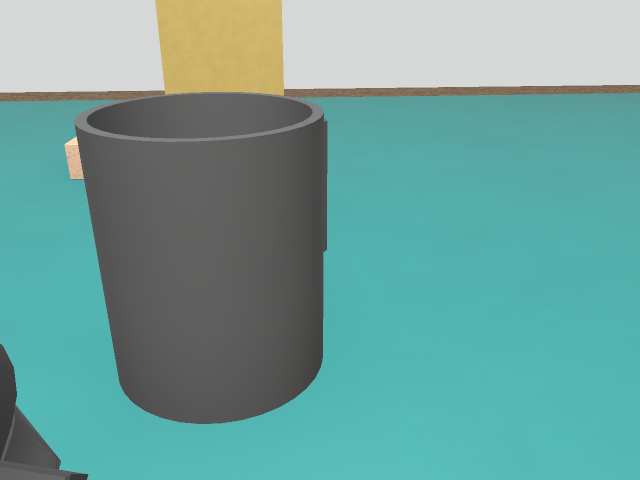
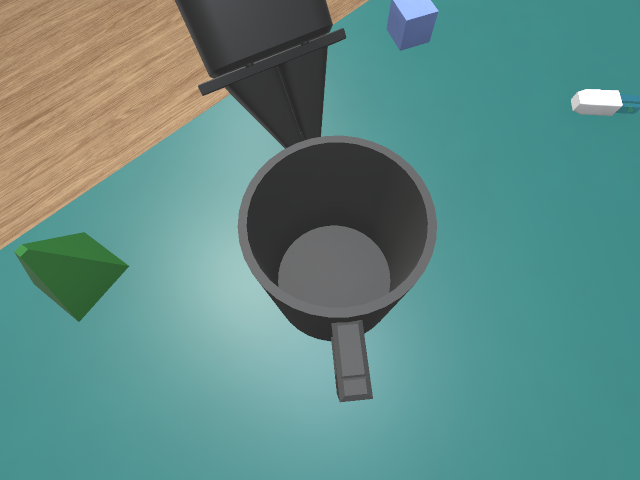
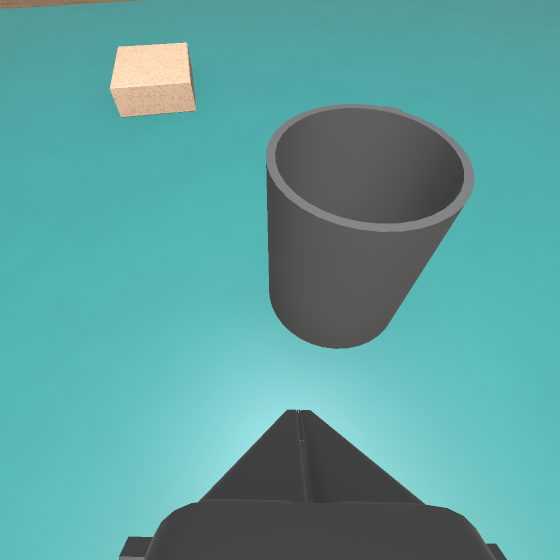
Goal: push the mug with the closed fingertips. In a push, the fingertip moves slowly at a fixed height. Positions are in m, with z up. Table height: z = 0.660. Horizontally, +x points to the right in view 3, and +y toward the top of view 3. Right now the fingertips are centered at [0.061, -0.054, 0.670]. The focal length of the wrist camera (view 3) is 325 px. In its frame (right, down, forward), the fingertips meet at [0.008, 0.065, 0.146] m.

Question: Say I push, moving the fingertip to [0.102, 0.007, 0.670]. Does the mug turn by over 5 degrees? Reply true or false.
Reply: true

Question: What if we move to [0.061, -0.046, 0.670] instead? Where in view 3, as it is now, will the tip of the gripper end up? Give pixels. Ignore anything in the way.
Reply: [297, 405]

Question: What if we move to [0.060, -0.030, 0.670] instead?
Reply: [294, 371]
